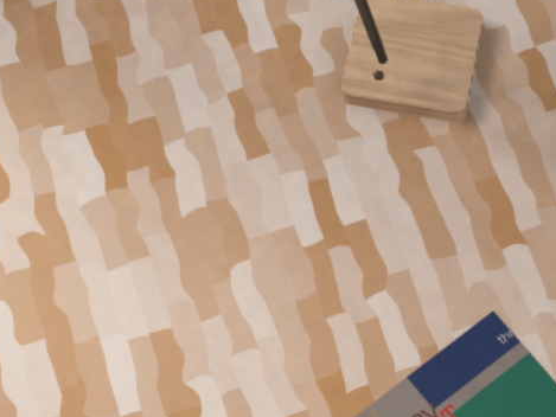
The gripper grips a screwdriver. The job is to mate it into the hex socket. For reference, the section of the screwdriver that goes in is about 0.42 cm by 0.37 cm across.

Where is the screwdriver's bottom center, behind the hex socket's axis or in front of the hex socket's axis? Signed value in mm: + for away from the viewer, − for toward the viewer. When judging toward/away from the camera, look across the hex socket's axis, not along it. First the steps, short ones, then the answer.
Bottom at (383, 60), hex socket at (379, 75)
Gap along the axis ≈ 15.1 mm
Pushed straight in, it lands at (383, 78)
Its miss has a component of 3.4 px toward the viewer
Scale that way ≈ 2.26 px/mm
Offset = 3.4 / 2.26 = 1.5 mm
So: -1.5
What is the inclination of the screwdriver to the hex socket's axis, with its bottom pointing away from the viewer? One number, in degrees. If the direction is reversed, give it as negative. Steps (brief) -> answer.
Bottom at (383, 60)
30 mm back along its center line: (367, 17)
If it were straight, that would be at (383, 20)
The difference has a component of 3.2 px away from the viewer
At about 2.36 px/mm, that's 3.2 / 2.36 = 1.4 mm
Its top leans asin(1.4 / 30) = 3° that way, so its bottom points toward the viewer
So: -3
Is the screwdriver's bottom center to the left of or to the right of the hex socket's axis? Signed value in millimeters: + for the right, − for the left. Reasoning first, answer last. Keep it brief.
Bottom at (383, 60), hex socket at (379, 75)
Gap along the axis ≈ 15.1 mm
Pushed straight in, it lands at (383, 78)
Its miss has a component of 4.0 px to the right
Scale that way ≈ 2.57 px/mm
Offset = 4.0 / 2.57 = 1.6 mm
So: 1.6
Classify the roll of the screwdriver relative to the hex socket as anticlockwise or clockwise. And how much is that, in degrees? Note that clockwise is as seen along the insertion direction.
Hard to tell from this view: somewhere between 10° clockwise and 19° anticlockwise. I'd look again from closer, or from another side.
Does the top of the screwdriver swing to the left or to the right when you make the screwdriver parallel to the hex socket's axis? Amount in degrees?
right, 11°
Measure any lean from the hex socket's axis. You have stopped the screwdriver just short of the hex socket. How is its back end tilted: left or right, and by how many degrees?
Left, 11°
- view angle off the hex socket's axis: 29°
